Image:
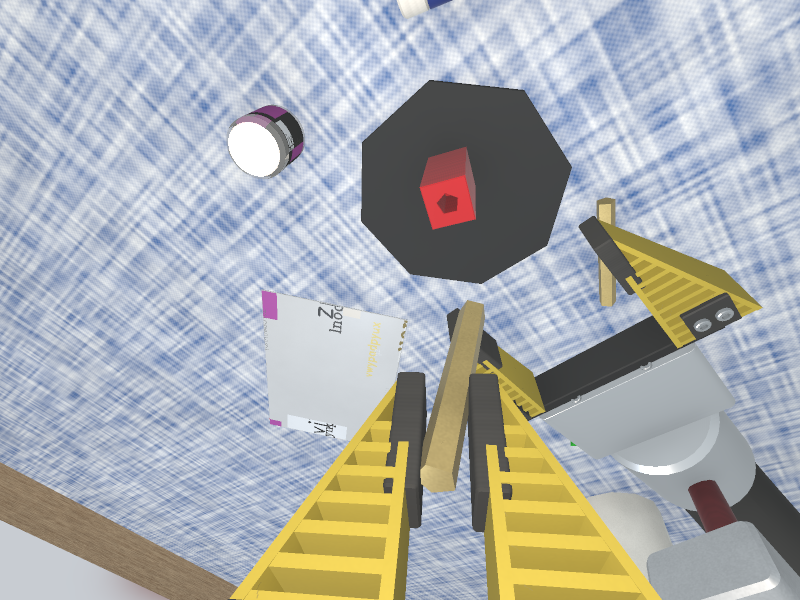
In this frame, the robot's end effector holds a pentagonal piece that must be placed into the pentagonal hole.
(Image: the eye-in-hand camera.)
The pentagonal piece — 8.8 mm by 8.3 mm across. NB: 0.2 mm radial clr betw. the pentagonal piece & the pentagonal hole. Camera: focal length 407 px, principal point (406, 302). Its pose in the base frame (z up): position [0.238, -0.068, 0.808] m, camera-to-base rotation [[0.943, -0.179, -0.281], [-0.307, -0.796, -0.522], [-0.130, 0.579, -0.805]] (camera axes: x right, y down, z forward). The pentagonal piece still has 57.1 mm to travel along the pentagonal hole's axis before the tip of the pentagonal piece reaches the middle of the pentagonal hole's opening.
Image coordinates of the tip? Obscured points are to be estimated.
(473, 311)

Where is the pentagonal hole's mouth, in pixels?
(448, 203)

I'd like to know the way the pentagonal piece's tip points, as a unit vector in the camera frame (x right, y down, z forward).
[0.25, -0.51, 0.82]

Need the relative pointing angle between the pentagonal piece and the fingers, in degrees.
11 degrees

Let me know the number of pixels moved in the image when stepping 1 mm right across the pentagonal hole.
2.3

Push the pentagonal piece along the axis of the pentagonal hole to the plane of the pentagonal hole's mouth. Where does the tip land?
(472, 234)

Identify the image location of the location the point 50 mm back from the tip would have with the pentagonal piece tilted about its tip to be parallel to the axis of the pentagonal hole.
(473, 439)

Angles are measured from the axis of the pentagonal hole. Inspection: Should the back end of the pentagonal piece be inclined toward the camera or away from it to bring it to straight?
The back end should be inclined 4° away from the camera.

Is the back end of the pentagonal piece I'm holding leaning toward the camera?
Yes.

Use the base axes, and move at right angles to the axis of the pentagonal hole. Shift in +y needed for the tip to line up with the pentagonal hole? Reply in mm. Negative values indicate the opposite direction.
16.6

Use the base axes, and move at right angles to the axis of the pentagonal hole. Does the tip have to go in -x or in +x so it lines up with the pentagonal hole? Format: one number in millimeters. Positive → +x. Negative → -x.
-6.9

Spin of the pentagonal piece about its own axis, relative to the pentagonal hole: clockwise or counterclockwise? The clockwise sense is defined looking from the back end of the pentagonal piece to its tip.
counterclockwise

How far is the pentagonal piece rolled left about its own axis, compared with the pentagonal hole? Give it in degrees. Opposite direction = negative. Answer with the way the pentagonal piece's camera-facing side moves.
11

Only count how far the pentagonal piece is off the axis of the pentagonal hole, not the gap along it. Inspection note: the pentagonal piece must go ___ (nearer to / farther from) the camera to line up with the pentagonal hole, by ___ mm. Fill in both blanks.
Nearer to, 14.0 mm

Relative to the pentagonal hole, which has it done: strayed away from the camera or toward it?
away

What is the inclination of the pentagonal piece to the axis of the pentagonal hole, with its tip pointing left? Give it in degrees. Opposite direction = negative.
-7

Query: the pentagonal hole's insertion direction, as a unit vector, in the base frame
[0.00, 0.00, -1.00]

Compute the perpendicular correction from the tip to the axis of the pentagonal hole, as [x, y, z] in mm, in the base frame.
[-6.9, 16.6, 0.0]

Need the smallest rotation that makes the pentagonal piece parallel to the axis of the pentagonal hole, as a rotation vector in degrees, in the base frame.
[6, 6, 0]
